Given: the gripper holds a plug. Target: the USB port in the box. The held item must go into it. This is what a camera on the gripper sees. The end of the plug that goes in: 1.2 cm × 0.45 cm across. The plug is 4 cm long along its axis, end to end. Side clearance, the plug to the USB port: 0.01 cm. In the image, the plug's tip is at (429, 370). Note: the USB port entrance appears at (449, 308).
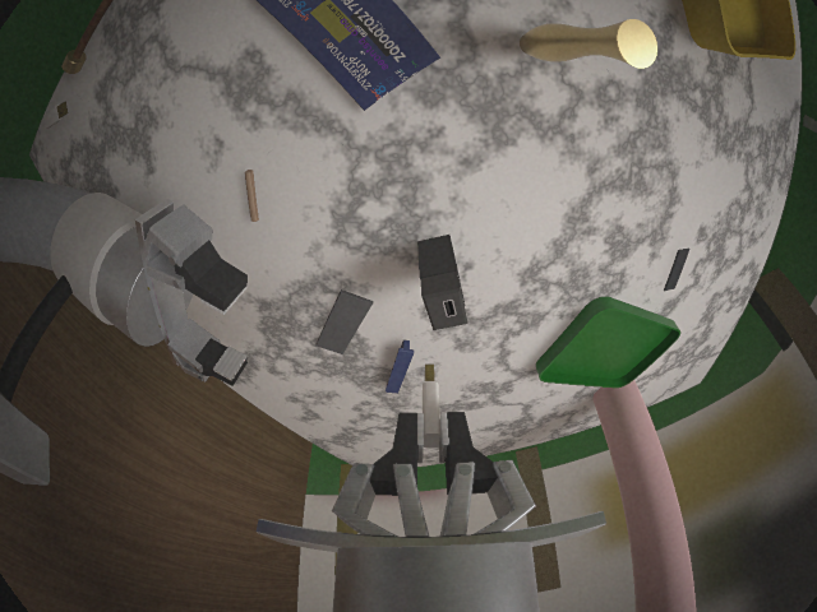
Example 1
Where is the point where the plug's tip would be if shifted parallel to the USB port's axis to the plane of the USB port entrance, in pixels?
(425, 313)
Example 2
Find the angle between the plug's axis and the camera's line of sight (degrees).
51.3
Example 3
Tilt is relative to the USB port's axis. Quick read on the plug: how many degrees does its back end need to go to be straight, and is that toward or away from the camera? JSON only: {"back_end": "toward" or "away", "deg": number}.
{"back_end": "away", "deg": 5.1}
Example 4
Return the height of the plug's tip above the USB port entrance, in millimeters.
41
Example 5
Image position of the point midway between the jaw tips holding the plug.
(431, 424)
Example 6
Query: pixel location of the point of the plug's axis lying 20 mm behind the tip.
(430, 403)
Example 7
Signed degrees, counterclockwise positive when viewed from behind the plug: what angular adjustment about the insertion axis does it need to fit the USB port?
+14.7
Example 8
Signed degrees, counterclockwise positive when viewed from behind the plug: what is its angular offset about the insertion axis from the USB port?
-14.7
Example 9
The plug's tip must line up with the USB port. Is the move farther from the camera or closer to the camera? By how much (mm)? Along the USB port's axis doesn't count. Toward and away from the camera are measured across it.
2 mm closer
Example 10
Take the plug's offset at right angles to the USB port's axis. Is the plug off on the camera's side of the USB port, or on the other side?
the other side
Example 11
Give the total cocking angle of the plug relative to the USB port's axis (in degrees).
5.2
